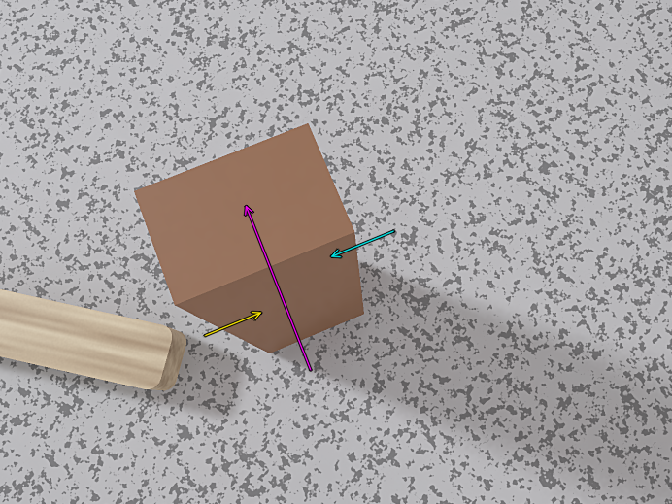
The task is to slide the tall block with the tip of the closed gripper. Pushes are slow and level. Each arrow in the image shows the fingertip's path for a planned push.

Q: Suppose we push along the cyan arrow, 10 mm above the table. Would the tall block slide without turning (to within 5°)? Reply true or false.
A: false
